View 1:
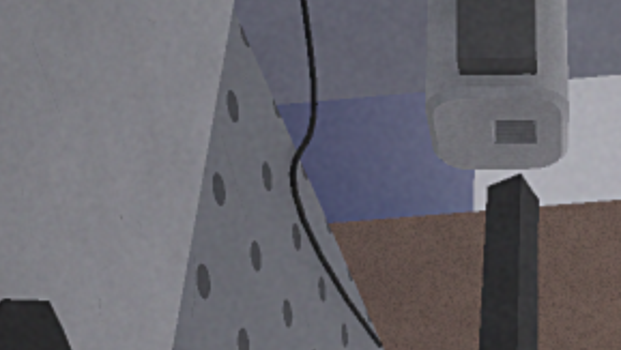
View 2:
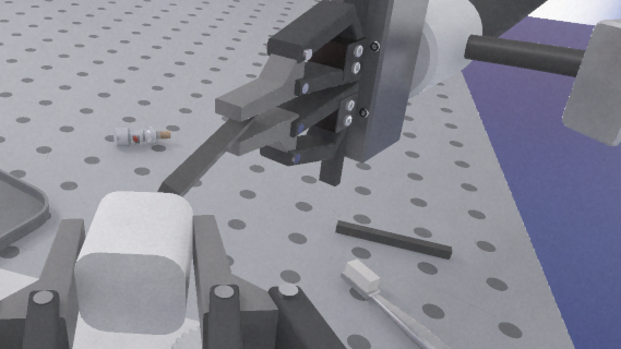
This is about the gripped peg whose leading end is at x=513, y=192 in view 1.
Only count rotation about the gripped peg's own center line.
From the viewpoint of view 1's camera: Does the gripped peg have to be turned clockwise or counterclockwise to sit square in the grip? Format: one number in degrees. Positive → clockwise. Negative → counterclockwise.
26

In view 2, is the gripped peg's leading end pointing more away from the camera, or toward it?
Toward

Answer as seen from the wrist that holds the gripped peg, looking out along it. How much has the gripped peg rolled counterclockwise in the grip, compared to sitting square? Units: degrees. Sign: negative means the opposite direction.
26
